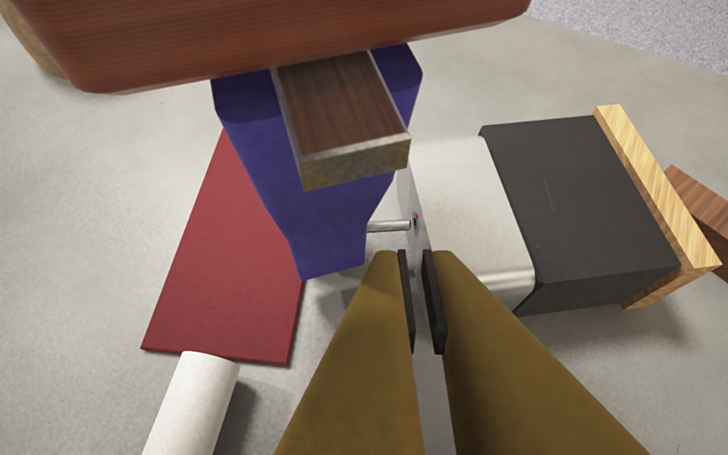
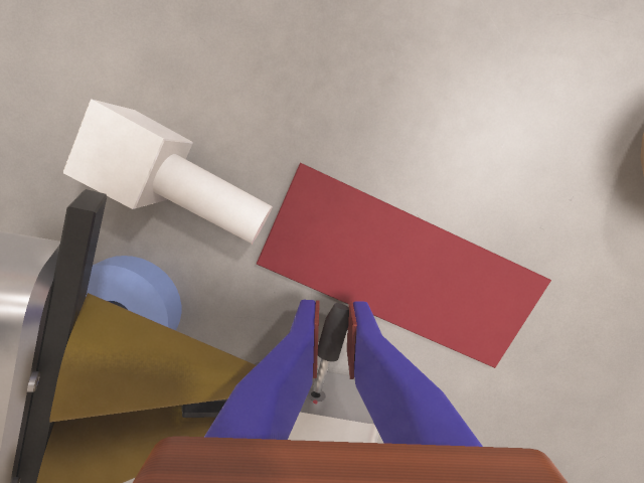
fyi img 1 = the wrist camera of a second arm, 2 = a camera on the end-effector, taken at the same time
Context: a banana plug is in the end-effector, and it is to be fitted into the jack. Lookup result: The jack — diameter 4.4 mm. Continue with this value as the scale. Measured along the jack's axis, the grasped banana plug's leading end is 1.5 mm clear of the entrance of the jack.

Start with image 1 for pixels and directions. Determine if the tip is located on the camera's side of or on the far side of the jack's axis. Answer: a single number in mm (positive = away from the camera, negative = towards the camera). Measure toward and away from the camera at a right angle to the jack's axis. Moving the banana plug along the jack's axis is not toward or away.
0.7

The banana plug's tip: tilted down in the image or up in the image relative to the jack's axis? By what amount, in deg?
3° down

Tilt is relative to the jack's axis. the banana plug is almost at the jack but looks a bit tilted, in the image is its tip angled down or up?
its tip is angled down.
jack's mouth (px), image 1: (415, 223)
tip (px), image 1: (410, 224)
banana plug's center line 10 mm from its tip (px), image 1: (381, 226)
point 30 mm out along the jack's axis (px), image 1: (328, 233)
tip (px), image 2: (316, 390)
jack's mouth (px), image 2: (315, 394)
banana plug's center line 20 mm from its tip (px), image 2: (328, 350)
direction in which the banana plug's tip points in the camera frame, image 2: [-0.26, 0.95, 0.19]
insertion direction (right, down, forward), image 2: [-0.18, 0.96, 0.23]
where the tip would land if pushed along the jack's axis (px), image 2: (316, 393)
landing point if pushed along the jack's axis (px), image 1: (414, 224)
